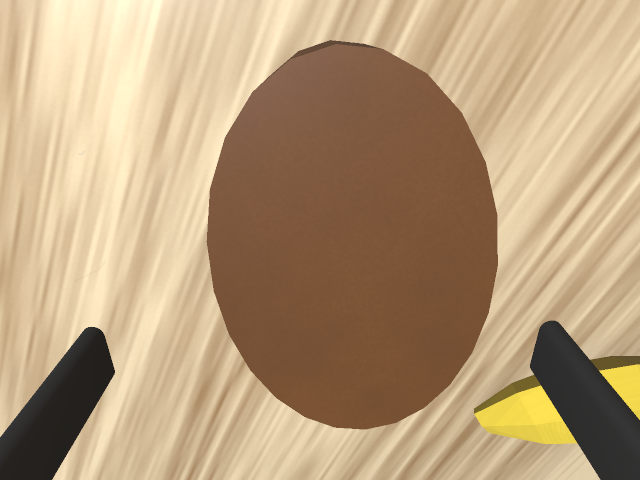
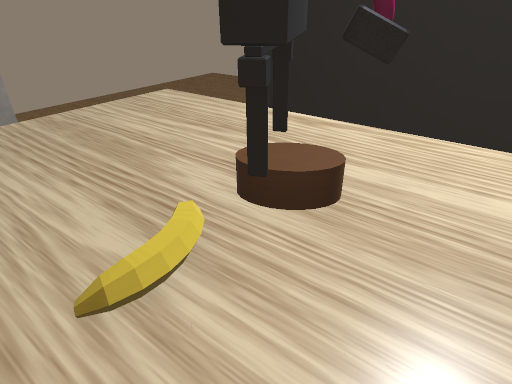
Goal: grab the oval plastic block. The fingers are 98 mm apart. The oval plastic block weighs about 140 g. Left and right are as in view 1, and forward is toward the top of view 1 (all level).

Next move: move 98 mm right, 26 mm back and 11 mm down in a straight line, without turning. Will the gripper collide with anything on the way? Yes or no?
Yes
